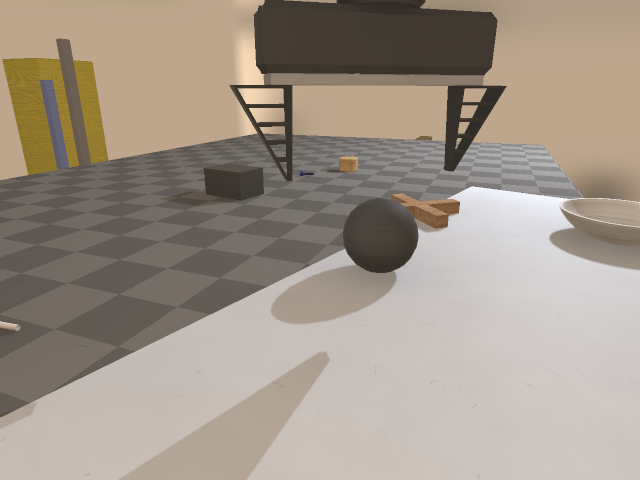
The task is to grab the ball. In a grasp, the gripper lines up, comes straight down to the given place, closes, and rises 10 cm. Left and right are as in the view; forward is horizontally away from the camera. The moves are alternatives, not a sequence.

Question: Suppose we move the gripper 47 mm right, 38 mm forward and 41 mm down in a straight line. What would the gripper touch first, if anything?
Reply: The ball

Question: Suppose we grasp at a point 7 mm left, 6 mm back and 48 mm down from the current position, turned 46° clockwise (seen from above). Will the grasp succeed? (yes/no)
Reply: no

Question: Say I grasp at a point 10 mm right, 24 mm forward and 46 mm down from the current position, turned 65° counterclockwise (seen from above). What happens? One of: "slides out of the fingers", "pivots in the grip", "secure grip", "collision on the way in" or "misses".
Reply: secure grip
